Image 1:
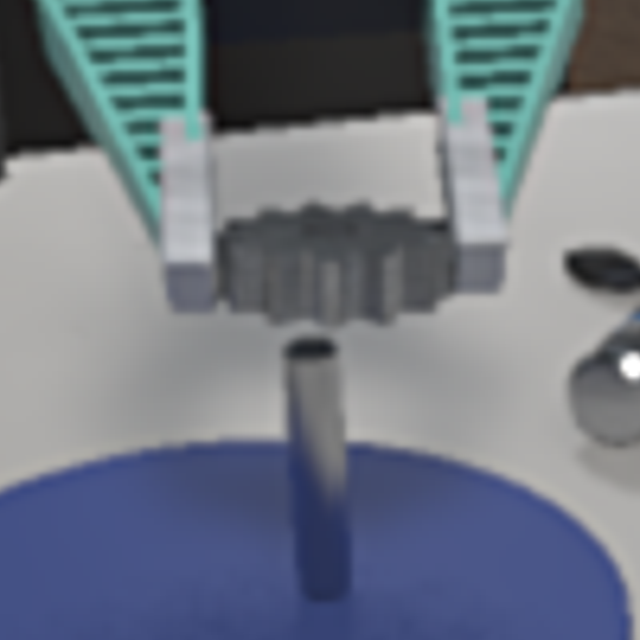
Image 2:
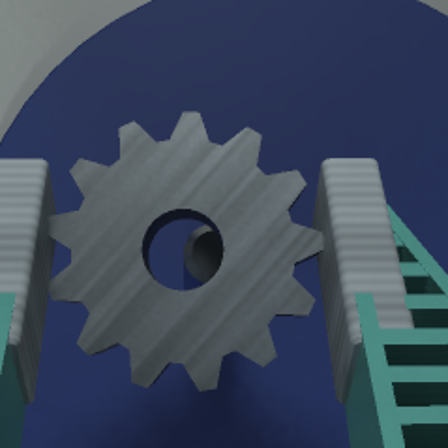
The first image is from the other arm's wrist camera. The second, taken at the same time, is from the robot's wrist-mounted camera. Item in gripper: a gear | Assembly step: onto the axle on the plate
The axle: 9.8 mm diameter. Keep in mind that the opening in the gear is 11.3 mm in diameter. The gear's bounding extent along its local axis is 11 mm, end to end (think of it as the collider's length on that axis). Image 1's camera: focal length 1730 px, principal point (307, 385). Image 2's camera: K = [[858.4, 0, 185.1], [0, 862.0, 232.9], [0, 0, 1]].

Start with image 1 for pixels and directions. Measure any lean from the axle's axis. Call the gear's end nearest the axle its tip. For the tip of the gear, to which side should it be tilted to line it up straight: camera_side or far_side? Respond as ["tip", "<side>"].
["tip", "far_side"]
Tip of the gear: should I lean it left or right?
Right.
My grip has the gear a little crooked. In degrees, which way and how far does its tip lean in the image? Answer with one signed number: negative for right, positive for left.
3°
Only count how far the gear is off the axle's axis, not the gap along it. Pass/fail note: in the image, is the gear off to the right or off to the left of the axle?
Off to the right
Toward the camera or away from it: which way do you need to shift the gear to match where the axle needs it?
Toward
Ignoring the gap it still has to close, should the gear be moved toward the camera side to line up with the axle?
Yes
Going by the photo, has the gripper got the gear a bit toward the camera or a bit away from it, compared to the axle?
A bit away from the camera, 1.7 mm.
